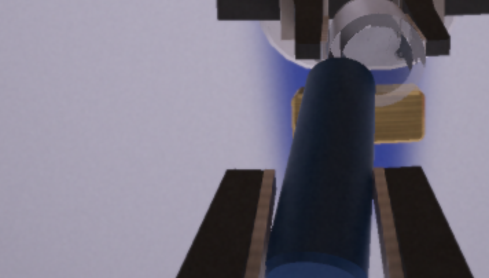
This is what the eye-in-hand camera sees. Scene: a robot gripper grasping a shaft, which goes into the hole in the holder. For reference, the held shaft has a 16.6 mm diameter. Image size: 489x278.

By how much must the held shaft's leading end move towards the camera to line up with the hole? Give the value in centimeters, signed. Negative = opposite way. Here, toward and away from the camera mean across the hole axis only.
0.3

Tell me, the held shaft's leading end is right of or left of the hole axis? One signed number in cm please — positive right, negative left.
-1.0

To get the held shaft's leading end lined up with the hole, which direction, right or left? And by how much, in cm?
1.0 cm right

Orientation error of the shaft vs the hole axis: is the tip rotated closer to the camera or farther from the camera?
Closer

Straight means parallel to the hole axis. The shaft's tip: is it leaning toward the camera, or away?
toward

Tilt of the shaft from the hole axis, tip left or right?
Right

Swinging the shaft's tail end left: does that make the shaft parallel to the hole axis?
No
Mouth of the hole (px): (377, 61)
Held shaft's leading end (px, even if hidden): (340, 83)
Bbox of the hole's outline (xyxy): [341, 26, 412, 95]
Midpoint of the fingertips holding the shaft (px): (324, 178)
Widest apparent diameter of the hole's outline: 73 px
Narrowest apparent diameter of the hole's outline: 68 px
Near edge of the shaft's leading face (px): (335, 58)
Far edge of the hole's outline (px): (382, 94)
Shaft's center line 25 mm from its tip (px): (331, 157)
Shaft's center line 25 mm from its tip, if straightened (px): (342, 129)
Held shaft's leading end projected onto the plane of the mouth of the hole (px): (340, 80)
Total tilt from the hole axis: 16 degrees
